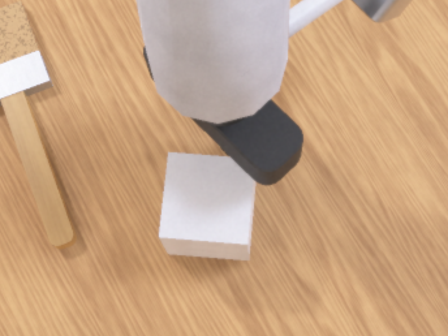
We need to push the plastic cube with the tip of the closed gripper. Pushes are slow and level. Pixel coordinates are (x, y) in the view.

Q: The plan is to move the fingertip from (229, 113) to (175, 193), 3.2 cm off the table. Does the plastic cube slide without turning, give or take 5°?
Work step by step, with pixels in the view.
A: In the view, it goes mostly down.
The center of mass is at (210, 208).
The push's line passes left of the center of mass.
Pushing down, left of the center of mass, turns it counterclockwise.
Answer: No
